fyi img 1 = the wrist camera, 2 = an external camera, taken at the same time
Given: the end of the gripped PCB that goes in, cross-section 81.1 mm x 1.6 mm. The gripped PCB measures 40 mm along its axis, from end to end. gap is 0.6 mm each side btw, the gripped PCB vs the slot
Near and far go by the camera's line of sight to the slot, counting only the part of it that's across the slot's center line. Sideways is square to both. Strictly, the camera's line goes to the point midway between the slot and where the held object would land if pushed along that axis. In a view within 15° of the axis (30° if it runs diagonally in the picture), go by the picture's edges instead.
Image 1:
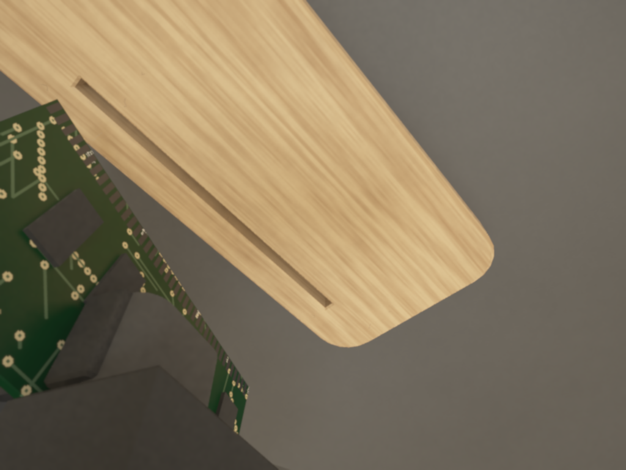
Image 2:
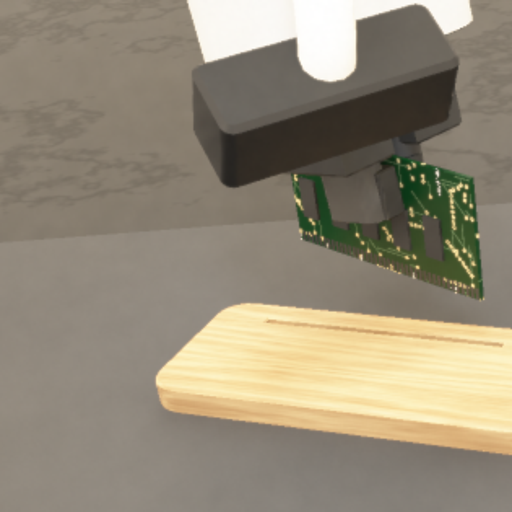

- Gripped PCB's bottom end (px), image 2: (388, 268)
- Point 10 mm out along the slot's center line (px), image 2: (377, 303)
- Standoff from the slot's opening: 17 mm

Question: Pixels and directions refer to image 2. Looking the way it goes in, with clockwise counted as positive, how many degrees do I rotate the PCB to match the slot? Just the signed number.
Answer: -22.4

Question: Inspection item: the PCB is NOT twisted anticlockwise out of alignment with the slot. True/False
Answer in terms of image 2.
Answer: True
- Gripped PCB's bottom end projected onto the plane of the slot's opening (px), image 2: (394, 315)
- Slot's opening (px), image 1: (221, 211)
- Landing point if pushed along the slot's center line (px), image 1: (194, 235)
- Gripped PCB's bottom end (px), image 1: (171, 275)
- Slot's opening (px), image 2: (381, 331)
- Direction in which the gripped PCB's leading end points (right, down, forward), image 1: [0.05, -0.52, 0.85]

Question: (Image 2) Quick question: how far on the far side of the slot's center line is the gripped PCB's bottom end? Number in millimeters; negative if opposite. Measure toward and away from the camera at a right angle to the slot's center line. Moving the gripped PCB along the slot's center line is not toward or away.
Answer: 10
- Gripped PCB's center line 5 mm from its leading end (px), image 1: (163, 289)
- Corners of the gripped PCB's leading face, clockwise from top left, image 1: (57, 111), (64, 108), (246, 382), (241, 383)
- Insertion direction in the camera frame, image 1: [0.05, -0.52, 0.85]
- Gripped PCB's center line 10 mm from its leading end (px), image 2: (384, 239)
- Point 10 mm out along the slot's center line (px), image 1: (210, 232)

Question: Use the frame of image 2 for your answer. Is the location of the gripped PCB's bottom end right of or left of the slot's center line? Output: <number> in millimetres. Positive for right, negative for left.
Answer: 5
